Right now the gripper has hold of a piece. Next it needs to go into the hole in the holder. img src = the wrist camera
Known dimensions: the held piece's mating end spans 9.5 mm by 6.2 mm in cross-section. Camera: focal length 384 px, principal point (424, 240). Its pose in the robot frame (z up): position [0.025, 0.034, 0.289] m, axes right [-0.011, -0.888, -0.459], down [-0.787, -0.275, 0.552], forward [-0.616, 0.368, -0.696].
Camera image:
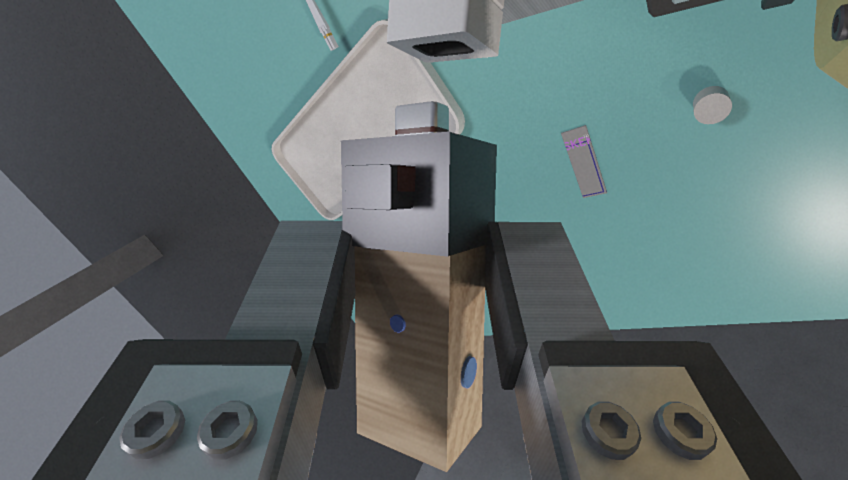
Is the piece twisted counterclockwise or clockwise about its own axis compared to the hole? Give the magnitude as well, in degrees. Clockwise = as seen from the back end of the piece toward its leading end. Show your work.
Across its leading end, its midline runs from (402, 108) to (442, 103)
Matched to the hole, that would run from (403, 108) to (442, 103)
So it's rolled about 2° clockwise
So: Clockwise, 2°
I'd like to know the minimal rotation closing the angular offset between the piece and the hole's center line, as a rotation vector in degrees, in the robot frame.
[-2, -1, -5]
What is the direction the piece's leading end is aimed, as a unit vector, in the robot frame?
[0.86, 0.22, -0.46]
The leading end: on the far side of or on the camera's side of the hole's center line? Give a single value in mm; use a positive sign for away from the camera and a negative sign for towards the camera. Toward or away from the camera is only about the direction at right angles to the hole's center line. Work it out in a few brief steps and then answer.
Leading end at (421, 106), hole at (443, 49)
Gap along the axis ≈ 11.9 mm
Pushed straight in, it lands at (427, 40)
Its miss has a component of 7.6 px towards the camera
Scale that way ≈ 1.66 px/mm
Offset = 7.6 / 1.66 = 4.6 mm
So: -4.6
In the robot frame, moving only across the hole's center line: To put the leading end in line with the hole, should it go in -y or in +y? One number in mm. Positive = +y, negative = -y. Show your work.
Move right ≈ 3.2 mm, along [-0.09, -0.90, -0.42]
Move away from the camera ≈ 4.6 mm, along [-0.46, 0.41, -0.79]
y: 3.2 × -0.9 + 4.6 × 0.41 = -1.0 mm
So: -1.0
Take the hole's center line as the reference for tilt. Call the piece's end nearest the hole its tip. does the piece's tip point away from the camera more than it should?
yes
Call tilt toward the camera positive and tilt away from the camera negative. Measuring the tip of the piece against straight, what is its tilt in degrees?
-3°
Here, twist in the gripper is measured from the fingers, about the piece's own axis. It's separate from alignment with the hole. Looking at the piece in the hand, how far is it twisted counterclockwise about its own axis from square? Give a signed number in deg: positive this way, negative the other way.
32
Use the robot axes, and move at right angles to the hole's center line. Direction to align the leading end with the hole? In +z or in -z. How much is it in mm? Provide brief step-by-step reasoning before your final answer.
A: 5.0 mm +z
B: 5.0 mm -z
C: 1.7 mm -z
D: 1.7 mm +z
Move right ≈ 3.2 mm, along [-0.09, -0.90, -0.42]
Move away from the camera ≈ 4.6 mm, along [-0.46, 0.41, -0.79]
z: 3.2 × -0.42 + 4.6 × -0.79 = -5.0 mm
So: B
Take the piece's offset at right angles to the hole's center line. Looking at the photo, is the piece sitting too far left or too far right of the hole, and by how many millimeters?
Too far left, 3.2 mm
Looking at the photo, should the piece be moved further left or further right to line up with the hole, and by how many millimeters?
Further right, 3.2 mm
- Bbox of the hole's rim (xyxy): [410, 40, 475, 56]
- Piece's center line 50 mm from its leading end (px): (420, 354)
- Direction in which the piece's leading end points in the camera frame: [0.01, -0.99, -0.13]
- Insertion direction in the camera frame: [0.09, -0.98, -0.18]
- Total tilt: 5°
